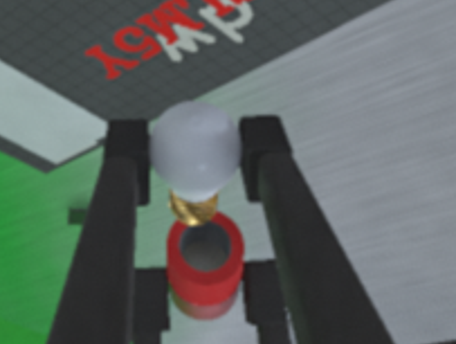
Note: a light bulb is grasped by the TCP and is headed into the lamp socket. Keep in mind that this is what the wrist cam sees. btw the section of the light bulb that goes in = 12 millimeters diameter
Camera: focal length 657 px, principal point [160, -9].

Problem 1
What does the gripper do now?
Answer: Shift the light bulb 3.3 mm right and 6.0 mm to the near side. Then guide it straight in.
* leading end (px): [193, 203]
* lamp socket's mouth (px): [205, 245]
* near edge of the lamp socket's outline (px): [204, 271]
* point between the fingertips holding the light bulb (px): [194, 142]
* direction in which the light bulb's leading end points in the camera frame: [0.02, 0.72, 0.70]
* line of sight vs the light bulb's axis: 28°
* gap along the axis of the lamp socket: 9.4 mm
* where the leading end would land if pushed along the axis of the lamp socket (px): [193, 221]
